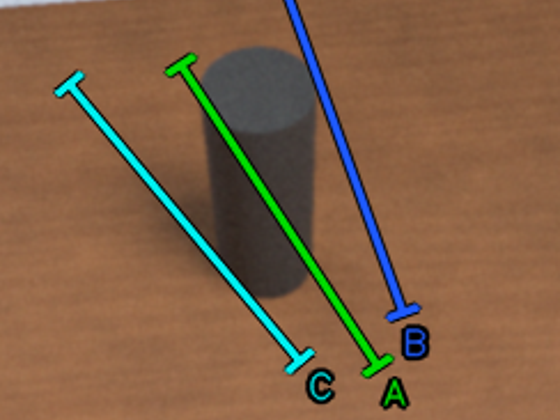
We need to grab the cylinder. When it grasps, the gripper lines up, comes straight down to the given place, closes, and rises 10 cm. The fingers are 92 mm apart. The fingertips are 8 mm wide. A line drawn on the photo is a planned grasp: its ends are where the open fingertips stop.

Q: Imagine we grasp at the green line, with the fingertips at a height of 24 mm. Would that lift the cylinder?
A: Yes.
